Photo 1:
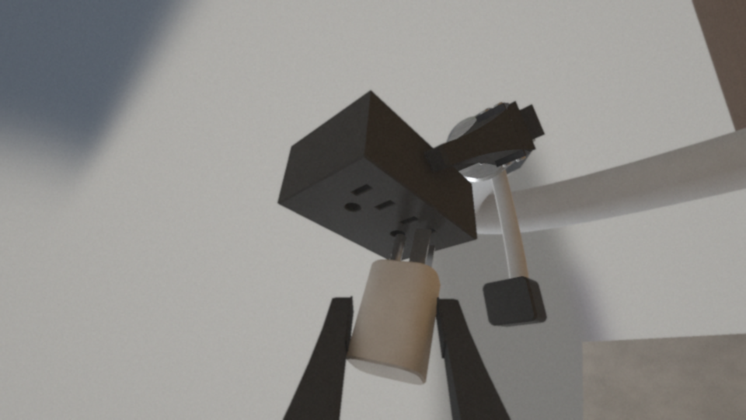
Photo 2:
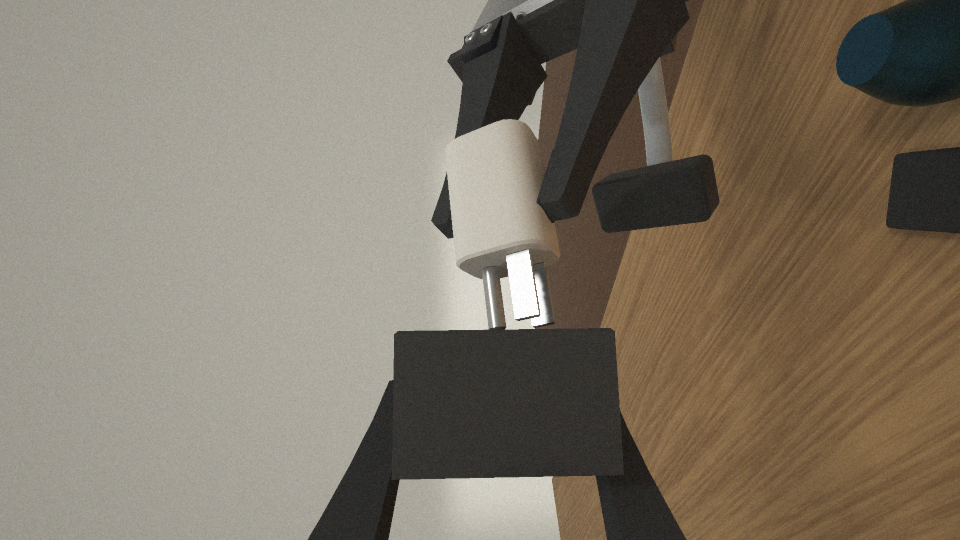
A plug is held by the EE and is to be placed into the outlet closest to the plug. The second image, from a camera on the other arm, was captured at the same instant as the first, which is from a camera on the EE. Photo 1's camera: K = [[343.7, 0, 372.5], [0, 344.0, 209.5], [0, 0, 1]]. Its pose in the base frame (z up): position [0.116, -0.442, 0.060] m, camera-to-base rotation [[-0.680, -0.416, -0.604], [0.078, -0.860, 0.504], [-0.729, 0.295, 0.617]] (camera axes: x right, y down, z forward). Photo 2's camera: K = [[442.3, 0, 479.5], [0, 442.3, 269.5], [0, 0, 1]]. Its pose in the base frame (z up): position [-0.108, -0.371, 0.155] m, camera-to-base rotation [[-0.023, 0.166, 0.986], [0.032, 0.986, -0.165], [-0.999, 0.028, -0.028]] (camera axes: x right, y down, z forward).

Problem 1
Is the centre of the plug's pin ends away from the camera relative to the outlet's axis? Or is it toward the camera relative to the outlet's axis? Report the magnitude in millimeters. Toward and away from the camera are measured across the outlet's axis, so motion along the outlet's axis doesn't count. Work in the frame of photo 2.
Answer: toward, 4.1 mm

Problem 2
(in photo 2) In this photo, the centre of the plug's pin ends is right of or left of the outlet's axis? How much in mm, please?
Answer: right, 0.6 mm

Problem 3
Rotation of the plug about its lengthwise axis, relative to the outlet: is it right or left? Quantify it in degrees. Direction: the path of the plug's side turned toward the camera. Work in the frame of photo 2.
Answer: left, 26.3°

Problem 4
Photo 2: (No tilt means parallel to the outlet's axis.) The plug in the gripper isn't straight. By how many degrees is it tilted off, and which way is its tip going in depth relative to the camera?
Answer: 9.1°, tip toward the camera

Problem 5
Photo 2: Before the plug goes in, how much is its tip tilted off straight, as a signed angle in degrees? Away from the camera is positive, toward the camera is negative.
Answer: -9.1°

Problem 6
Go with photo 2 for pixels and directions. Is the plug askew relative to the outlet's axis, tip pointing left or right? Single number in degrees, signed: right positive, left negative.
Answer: +6.3

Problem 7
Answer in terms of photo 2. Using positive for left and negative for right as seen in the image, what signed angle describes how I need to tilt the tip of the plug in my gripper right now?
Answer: 6.3°
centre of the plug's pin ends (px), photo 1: (414, 236)
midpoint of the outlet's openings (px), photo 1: (408, 230)
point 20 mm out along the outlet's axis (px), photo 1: (407, 275)
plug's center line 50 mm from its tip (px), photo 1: (388, 356)
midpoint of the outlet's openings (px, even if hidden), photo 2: (516, 332)
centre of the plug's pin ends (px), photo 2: (518, 326)
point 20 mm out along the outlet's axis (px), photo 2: (514, 259)
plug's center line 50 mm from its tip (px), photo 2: (494, 162)
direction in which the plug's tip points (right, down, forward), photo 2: [0.11, 0.94, -0.33]
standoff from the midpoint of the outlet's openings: 1.4 mm
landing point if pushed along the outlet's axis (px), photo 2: (518, 331)
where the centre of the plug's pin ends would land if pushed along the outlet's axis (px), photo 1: (414, 233)
